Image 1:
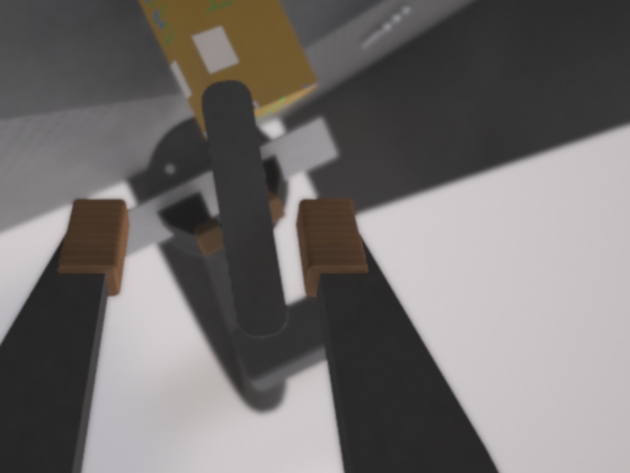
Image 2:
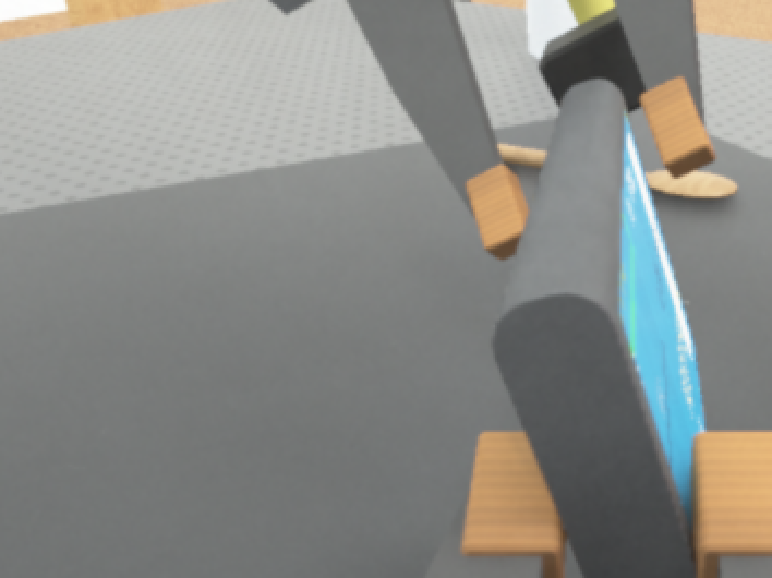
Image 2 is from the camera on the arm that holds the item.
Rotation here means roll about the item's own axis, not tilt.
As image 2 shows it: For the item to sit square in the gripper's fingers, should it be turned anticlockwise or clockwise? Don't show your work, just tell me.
Clockwise
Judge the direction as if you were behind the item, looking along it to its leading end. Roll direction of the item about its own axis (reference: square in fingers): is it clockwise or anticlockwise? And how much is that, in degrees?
16.7 degrees anticlockwise
